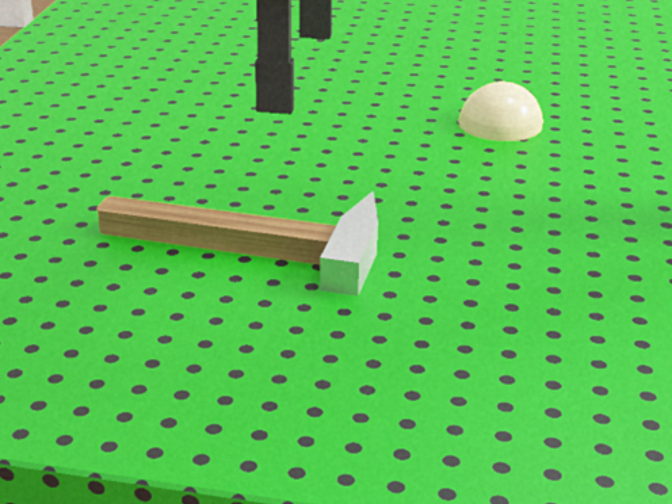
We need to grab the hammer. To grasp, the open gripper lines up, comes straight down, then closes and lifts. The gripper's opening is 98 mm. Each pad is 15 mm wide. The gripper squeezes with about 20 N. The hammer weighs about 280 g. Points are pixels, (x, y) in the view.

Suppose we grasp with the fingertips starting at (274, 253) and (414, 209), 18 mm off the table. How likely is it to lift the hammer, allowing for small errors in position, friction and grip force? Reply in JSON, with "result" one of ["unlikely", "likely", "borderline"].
{"result": "borderline"}
